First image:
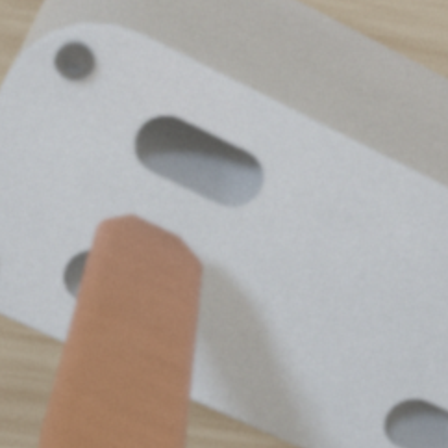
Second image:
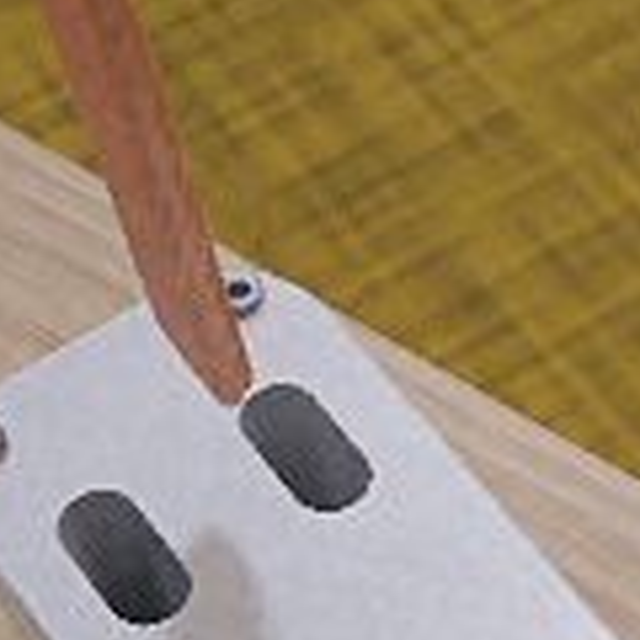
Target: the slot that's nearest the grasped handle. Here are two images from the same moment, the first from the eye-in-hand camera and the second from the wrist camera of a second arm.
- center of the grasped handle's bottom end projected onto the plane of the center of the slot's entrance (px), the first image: (158, 189)
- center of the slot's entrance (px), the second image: (304, 447)
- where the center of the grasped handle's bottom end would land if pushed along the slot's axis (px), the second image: (240, 458)
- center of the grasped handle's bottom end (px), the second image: (214, 377)
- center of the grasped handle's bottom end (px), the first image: (152, 233)
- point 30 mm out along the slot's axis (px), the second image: (239, 202)
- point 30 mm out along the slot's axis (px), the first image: (188, 292)
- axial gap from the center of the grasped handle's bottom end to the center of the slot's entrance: 11.0 mm
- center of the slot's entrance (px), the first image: (199, 161)
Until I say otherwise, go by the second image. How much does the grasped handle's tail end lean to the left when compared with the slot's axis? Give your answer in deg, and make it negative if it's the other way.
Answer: 1.0
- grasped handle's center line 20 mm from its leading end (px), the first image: (134, 333)
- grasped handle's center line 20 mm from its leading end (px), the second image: (156, 206)
